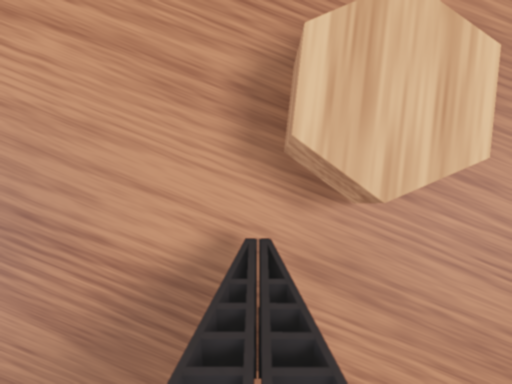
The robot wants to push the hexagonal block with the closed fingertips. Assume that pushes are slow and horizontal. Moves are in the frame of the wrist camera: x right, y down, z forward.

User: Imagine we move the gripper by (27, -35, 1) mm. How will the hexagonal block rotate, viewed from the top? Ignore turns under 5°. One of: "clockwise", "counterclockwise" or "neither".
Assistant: neither
